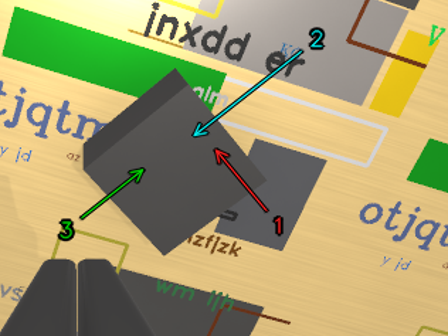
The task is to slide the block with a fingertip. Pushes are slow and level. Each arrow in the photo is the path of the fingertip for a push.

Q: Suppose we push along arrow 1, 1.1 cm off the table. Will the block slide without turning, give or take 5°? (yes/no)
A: no
